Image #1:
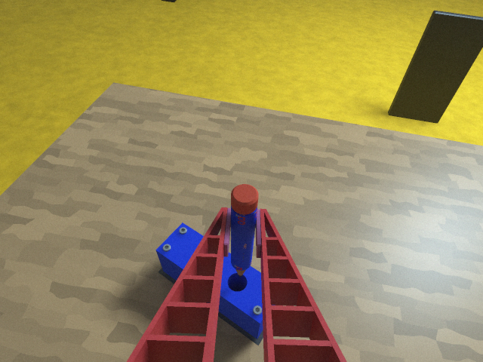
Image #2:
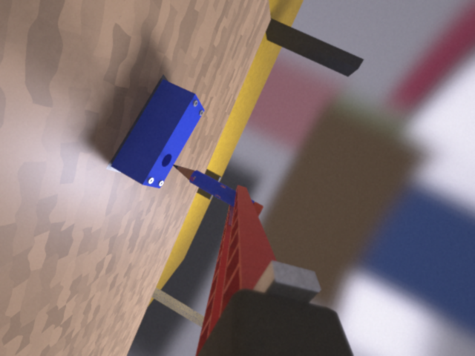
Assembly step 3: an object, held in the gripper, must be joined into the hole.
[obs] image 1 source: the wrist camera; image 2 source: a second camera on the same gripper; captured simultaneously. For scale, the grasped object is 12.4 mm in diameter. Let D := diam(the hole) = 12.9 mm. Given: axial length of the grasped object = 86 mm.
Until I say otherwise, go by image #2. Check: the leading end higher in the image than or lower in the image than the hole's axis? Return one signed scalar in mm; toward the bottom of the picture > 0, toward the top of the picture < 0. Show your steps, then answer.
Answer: Leading end at (173, 165), hole at (166, 160)
Gap along the axis ≈ 6.5 mm
Pushed straight in, it lands at (167, 161)
Its miss has a component of 1.1 px toward the bottom of the picture
Scale that way ≈ 1.14 px/mm
Offset = 1.1 / 1.14 = 1.0 mm
Answer: +1.0

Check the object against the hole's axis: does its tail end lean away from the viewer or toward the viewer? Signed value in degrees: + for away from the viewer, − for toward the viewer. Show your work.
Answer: If it were straight, the object would be seen about 62° from end-on
It's seen about 63° from end-on
Its tail end leans 63 - 62 = 1° away from the viewer, so its leading end points toward the viewer
Answer: +1

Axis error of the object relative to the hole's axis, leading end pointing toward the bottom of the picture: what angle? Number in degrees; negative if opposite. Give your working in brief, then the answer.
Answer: Leading end at (173, 165)
50 mm back along its center line: (221, 191)
If it were straight, that would be at (222, 191)
The difference has a component of 0.5 px toward the bottom of the picture
At about 1.2 px/mm, that's 0.5 / 1.2 = 0.4 mm
Its tail end leans asin(0.4 / 50) = 0° that way
Answer: 0

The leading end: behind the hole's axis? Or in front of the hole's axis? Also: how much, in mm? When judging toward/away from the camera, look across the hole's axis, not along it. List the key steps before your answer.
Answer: Image #2: leading end at (173, 165), hole at (166, 160)
Image #1: leading end at (240, 276), hole at (237, 282)
Let g be the gap along the axis, d the offset away from image #2's camera, and s the offset downward in image #2
s ≈ 0.9 mm
In image #2 it looks 6.6 mm out along the axis: 0.87 g + 0.49 d = 6.6
In image #1 it looks 1.8 mm across the axis (right is positive): 0.57 d + 0.82 s = 1.8
Solving: g = 6.5 mm, d = 1.9 mm
Answer: 1.9 mm behind

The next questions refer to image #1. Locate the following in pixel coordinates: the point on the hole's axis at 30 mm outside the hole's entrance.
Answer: (237, 260)

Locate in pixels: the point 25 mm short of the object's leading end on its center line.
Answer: (241, 258)

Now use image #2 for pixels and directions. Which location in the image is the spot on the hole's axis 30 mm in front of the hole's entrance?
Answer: (195, 175)

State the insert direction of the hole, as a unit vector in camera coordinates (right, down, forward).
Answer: [-0.87, -0.45, 0.17]

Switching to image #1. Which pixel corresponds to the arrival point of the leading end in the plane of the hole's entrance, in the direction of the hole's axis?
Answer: (240, 280)
